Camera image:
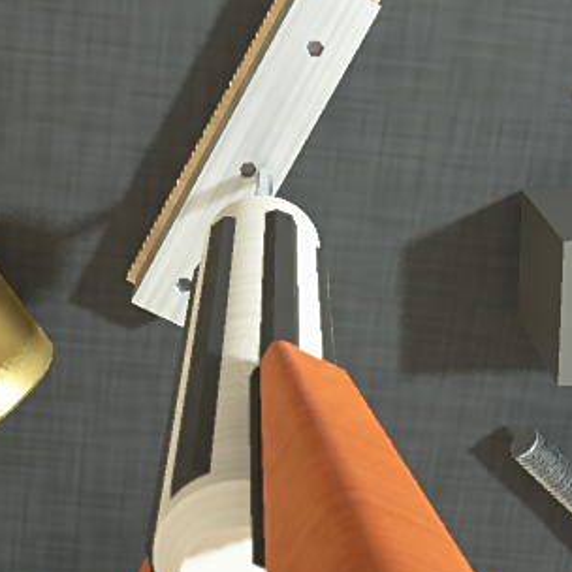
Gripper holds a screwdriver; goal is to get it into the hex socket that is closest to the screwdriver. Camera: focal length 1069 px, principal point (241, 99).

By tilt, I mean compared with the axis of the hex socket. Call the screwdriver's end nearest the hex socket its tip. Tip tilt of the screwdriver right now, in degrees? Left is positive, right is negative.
-3°
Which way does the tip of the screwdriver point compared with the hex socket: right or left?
Right
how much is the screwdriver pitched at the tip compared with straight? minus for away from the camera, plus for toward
+3°
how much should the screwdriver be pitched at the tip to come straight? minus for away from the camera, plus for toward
-3°
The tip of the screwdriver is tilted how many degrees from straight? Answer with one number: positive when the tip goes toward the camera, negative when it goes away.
+3°
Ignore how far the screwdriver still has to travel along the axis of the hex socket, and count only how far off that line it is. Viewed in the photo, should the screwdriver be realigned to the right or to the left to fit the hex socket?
Left
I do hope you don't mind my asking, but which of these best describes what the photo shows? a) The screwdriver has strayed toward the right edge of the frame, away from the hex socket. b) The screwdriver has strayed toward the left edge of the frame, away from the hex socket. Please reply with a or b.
a
